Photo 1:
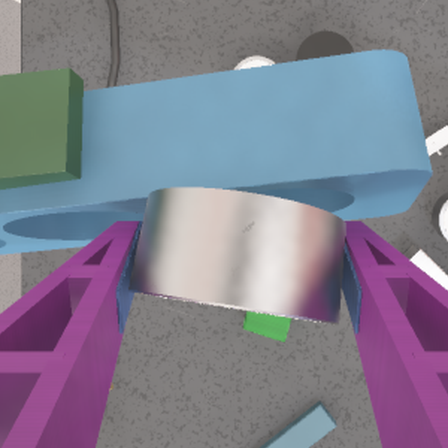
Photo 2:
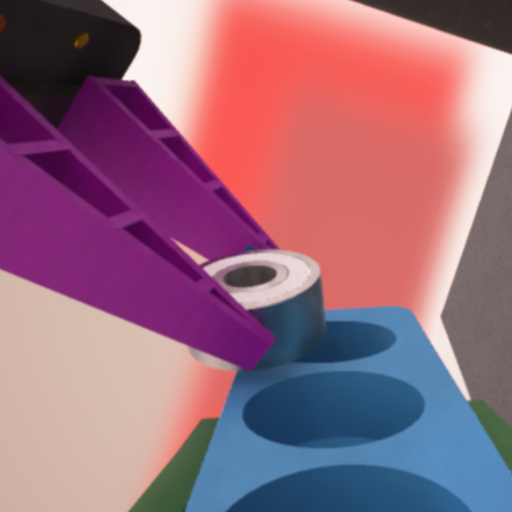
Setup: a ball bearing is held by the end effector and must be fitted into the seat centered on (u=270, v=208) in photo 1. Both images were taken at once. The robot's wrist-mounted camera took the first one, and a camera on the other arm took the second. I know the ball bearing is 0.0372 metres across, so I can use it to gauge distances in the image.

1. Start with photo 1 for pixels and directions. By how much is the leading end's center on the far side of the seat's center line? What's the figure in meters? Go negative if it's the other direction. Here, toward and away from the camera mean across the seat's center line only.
-0.0188
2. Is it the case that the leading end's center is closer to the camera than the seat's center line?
yes
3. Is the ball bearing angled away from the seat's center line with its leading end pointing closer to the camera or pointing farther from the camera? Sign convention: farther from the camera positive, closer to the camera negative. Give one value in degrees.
0
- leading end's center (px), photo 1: [246, 213]
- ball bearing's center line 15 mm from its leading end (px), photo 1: [234, 296]
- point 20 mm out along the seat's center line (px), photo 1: [279, 303]
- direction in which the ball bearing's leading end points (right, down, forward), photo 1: [0.15, -0.92, 0.37]
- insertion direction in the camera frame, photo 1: [-0.07, -0.92, 0.38]
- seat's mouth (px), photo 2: [329, 339]
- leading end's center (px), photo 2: [257, 332]
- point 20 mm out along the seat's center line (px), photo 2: [325, 269]
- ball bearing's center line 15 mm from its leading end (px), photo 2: [250, 282]
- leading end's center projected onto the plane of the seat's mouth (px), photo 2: [258, 347]
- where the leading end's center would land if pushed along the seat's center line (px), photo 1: [244, 191]
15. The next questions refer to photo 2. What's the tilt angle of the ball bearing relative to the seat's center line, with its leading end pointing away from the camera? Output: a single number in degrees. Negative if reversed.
12
